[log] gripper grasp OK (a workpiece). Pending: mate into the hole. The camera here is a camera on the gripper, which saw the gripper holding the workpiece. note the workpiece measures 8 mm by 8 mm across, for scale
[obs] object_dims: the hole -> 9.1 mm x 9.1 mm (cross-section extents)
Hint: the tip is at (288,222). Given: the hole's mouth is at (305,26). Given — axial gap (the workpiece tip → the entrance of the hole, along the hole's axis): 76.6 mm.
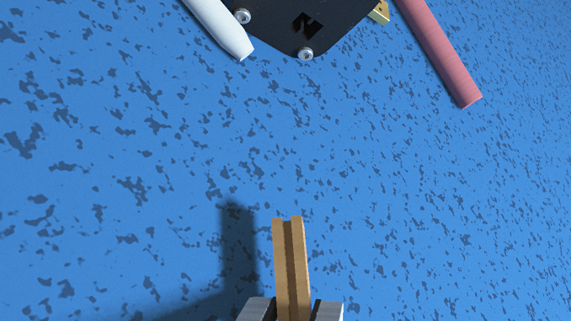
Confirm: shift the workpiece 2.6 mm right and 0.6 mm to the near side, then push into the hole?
No. Tilt the workpiece's rear end 7° left and 5° to the near side, pivoting on its tip. Turn it 42° clockwise, as seen from its rear end. Then make that move, and guide it straight in.
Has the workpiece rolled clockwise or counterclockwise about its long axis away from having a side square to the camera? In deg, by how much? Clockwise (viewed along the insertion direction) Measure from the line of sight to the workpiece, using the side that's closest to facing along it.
counterclockwise, 5°
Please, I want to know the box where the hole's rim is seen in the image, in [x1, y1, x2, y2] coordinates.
[286, 13, 323, 39]
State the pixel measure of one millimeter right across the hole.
2.9
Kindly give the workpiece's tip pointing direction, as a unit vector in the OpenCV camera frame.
[-0.14, -0.89, 0.43]
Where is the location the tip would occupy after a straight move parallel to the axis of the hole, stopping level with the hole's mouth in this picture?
(297,27)
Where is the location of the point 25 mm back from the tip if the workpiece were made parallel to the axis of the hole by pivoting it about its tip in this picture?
(283,310)
